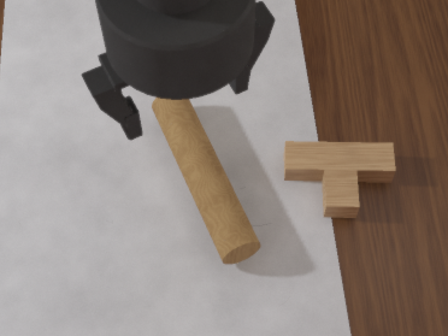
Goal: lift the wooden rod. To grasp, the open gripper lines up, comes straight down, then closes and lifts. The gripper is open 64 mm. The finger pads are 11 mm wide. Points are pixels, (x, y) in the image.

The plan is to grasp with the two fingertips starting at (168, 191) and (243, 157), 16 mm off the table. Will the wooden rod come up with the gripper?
Yes.
